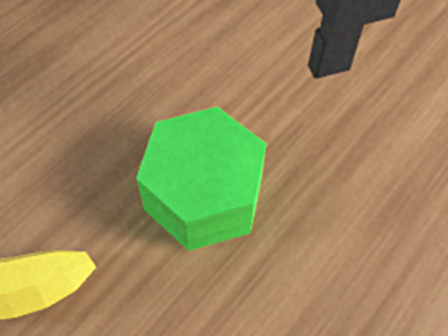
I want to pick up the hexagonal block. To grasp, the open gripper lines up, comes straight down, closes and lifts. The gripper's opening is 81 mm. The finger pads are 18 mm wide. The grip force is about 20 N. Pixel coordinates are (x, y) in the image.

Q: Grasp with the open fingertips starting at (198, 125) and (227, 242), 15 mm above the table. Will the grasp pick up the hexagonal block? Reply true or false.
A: true
